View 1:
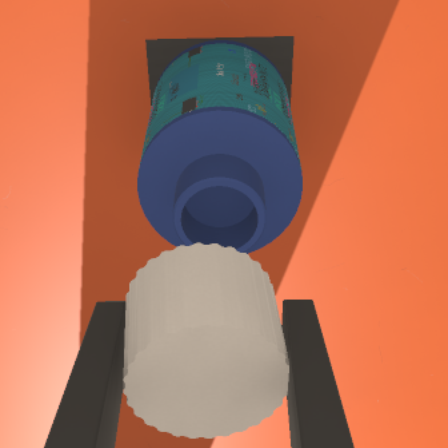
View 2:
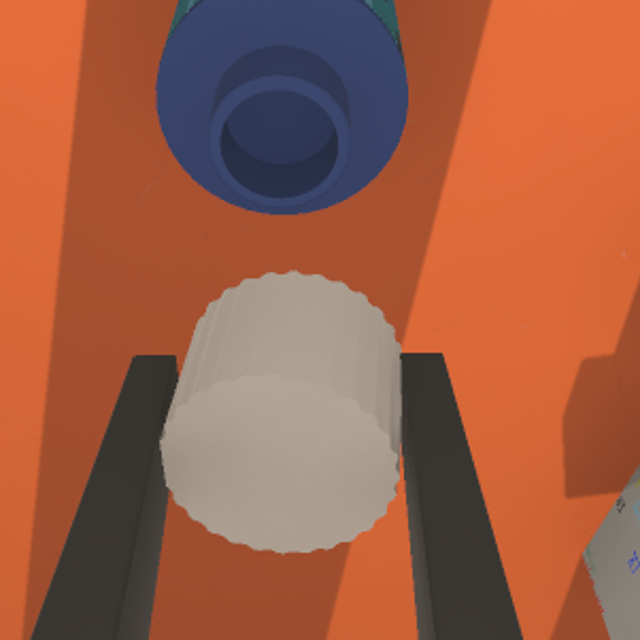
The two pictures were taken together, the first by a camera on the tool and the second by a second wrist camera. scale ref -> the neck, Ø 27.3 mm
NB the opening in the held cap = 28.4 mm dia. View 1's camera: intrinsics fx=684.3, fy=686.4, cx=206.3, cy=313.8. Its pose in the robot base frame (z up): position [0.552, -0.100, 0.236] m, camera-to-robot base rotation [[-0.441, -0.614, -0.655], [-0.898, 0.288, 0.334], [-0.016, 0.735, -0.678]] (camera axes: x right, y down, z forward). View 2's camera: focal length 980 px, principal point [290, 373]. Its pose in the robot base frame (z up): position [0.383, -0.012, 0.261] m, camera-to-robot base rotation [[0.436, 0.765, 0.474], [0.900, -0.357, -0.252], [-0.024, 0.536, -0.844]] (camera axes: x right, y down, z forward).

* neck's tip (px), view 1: [219, 220]
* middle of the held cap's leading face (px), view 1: [200, 303]
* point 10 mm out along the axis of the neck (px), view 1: [219, 239]
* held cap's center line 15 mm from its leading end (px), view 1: [204, 351]
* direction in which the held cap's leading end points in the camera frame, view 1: [-0.07, -0.67, 0.74]
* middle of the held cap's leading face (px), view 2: [296, 362]
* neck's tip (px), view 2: [279, 146]
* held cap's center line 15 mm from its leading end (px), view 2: [285, 424]
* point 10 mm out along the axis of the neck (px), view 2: [277, 171]
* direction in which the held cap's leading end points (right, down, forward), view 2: [0.11, -0.61, 0.79]
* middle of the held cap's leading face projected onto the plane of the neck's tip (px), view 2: [300, 195]
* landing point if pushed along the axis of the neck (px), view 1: [205, 188]

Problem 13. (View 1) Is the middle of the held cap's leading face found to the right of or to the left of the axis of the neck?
left

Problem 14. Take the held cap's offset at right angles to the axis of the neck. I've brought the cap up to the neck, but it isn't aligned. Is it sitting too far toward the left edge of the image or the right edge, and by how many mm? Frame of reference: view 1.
The left edge, 4.2 mm

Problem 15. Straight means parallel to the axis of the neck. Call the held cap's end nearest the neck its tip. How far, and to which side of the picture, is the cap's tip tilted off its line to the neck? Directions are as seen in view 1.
5° to the left

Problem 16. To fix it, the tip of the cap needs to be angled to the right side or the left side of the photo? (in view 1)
It needs to be angled to the right side.

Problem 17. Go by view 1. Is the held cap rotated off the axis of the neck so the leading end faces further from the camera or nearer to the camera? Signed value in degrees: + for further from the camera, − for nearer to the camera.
-2

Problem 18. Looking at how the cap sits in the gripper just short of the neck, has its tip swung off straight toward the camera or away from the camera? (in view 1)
Its tip has swung 2° toward the camera.

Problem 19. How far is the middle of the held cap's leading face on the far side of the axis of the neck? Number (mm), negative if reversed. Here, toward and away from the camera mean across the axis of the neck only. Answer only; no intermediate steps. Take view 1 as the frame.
-10.4

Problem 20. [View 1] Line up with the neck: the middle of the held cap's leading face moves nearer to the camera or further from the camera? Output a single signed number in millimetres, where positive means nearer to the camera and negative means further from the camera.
-10.4

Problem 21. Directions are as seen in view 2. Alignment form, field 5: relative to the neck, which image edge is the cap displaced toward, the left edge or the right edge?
Right edge

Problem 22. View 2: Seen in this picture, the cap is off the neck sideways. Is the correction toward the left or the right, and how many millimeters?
Toward the left, 4.5 mm
